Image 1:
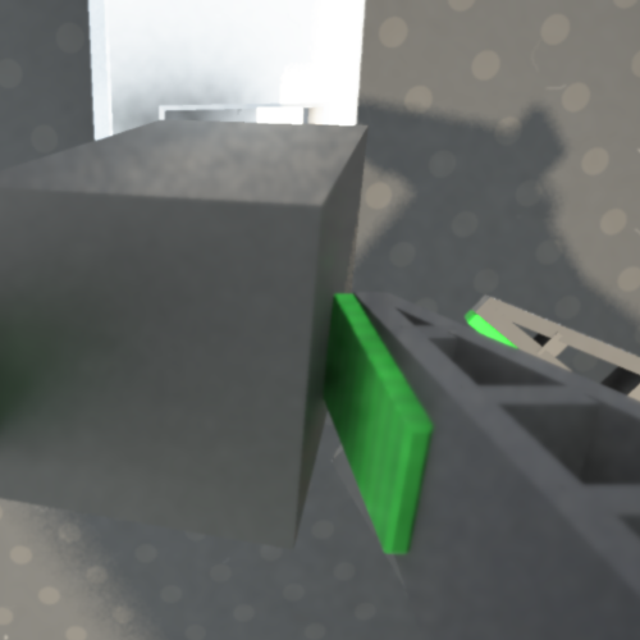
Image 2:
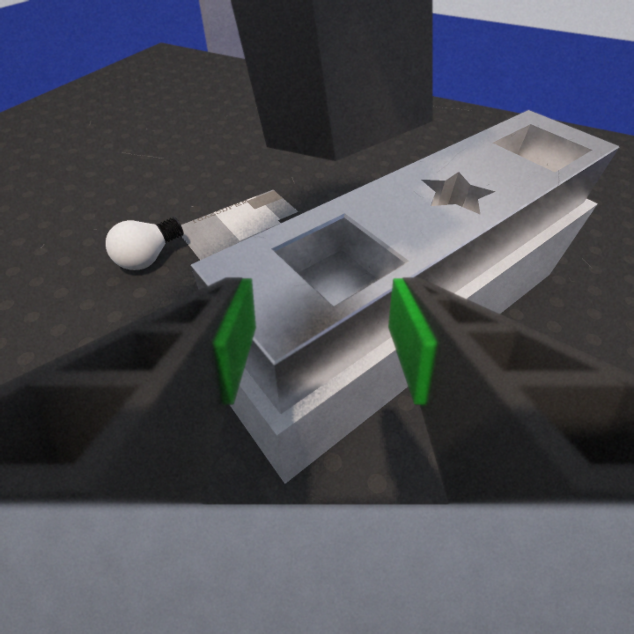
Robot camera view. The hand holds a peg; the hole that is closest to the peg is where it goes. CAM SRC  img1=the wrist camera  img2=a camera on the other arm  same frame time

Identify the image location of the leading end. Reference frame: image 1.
(255, 226)
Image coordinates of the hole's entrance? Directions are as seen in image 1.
(242, 190)
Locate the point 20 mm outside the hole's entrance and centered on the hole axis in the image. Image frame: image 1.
(253, 206)
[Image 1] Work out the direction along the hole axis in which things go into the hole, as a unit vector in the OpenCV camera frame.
[0.00, -0.37, 0.93]
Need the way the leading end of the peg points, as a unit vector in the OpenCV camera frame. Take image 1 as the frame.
[0.30, -0.37, 0.88]
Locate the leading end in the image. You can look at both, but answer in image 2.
(345, 134)
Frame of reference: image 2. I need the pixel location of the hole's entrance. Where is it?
(339, 255)
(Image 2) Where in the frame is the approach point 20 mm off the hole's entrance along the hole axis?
(343, 207)
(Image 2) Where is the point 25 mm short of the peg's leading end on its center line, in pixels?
(331, 23)
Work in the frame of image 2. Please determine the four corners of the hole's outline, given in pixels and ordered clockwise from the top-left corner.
(274, 249), (344, 215), (405, 261), (333, 304)
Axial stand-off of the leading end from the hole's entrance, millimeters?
42.1 mm
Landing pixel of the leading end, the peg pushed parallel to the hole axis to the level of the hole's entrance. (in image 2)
(337, 250)
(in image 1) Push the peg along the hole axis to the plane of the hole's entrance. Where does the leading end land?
(231, 186)
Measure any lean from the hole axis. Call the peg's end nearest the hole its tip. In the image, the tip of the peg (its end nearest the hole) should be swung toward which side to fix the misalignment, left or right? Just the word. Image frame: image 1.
left
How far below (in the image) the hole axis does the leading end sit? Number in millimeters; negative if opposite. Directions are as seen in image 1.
-0.8
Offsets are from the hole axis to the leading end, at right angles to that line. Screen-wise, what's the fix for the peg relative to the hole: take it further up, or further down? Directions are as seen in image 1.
Take it further down on the screen.
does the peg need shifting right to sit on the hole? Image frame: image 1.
yes
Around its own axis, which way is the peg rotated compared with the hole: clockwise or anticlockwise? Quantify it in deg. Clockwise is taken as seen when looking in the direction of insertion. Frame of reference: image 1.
Clockwise, 1.2 deg
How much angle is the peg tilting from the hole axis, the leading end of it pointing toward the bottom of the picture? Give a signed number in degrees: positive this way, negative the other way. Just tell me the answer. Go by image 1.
-1.0
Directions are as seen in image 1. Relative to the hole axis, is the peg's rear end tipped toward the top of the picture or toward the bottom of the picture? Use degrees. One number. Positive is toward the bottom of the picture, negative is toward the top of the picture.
+1.0
